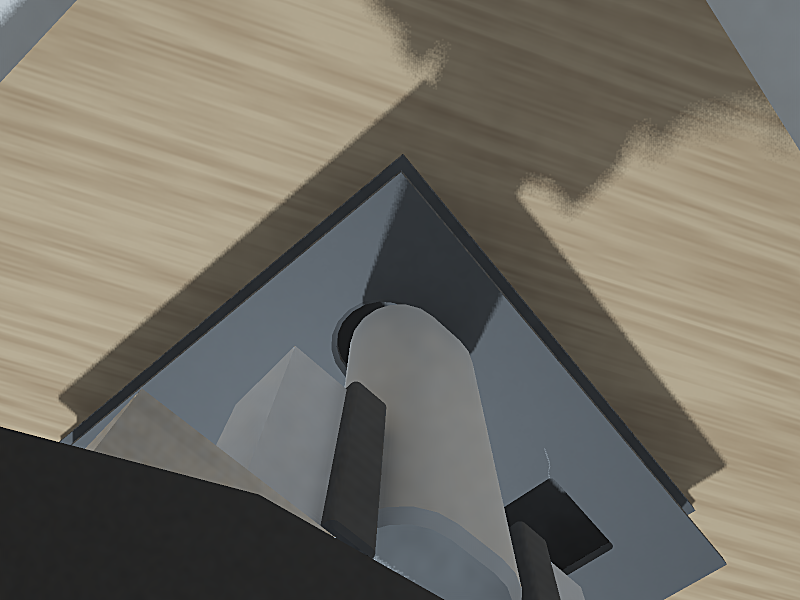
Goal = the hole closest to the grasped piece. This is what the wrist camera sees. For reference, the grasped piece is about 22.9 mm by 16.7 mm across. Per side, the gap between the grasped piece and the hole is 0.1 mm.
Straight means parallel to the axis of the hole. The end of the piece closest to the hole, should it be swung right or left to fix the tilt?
It should be swung right.

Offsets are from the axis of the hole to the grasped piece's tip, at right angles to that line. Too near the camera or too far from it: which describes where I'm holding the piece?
Too near the camera.

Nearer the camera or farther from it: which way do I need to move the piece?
Farther from it.

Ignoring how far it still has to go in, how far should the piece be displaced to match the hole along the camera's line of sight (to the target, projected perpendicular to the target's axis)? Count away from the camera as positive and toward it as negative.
+3 mm

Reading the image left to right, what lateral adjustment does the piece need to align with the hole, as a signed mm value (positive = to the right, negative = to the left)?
-3 mm

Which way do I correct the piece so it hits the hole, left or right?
left

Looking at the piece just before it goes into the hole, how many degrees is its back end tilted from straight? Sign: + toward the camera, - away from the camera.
-2°

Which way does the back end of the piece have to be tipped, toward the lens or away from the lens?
Toward the lens

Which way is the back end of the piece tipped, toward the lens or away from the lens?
Away from the lens

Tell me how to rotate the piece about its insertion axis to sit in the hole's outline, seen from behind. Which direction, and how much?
Clockwise, 6 degrees

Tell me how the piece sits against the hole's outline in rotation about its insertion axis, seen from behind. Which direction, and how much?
Counterclockwise, 6 degrees

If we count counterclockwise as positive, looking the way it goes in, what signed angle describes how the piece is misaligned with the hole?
6°
